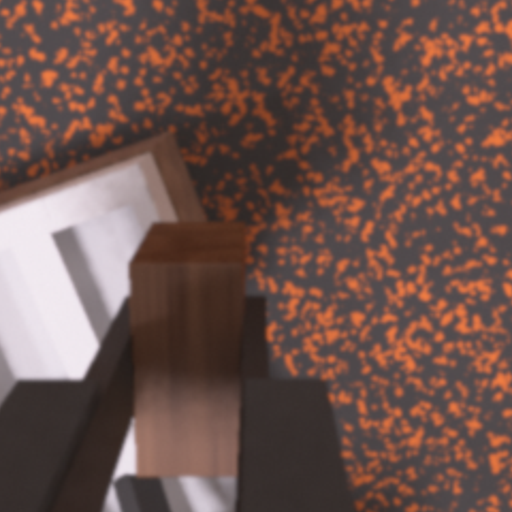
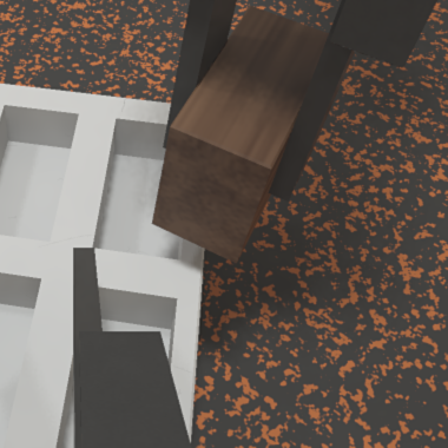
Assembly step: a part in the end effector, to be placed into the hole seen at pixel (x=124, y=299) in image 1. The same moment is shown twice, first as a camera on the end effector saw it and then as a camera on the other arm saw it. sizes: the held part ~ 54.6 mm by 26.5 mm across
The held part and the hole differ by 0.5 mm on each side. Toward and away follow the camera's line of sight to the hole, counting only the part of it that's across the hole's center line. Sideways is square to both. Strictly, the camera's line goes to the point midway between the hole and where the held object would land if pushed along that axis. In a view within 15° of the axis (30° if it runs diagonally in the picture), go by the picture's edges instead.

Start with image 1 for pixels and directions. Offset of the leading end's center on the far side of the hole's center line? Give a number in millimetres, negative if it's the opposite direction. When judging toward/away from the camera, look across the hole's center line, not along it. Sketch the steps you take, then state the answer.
Image 1: leading end at [200, 311], hole at [124, 299]
Image 2: leading end at [228, 179], hole at [145, 183]
Let g be the gap along the axis, d the offset away from image 1's camera, and s the offset to the right in image 1
s ≈ 22.8 mm
In image 1 it looks -7.8 mm out along the axis: 0.39 g + 0.91 d - 0.11 s = -7.8
In image 2 it looks 4.1 mm out along the axis: 0.62 g - 0.56 d - 0.56 s = 4.1
Solving: g = 15.8 mm, d = -12.6 mm
So: -12.6
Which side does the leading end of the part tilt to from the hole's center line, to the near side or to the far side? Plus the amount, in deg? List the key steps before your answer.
If it were straight, the part would be seen about 22° from end-on
It's seen about 20° from end-on
Its back end leans 22 - 20 = 2° to the near side, so its leading end points to the far side
So: Far side, 2 degrees
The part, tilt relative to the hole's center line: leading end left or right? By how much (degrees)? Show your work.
Leading end at [200, 311]
30 mm back along its center line: [192, 352]
If it were straight, that would be at [188, 353]
The difference has a component of 2.7 px right
At about 3.9 px/mm, that's 2.7 / 3.9 = 0.7 mm
Its back end leans asin(0.7 / 30) = 1° that way, so its leading end points left
So: Left, 1 degree
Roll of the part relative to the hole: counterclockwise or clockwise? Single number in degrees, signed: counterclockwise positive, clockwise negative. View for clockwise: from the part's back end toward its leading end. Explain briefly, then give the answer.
Across its leading end, its midline runs from [157, 311] to [243, 311]
Matched to the hole, that would run from [160, 325] to [240, 297]
So it's rolled about 20° clockwise
So: -20
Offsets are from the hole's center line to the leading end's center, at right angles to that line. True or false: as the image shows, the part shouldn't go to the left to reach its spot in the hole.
False
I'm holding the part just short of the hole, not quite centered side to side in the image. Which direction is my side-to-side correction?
Leftward.
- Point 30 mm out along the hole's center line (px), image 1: [102, 336]
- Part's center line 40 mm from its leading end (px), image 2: [257, 87]
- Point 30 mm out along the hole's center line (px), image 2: [152, 122]
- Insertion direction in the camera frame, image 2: [0.01, 0.63, 0.77]
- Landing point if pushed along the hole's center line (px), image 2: [221, 210]
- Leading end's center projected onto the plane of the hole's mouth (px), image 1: [205, 293]
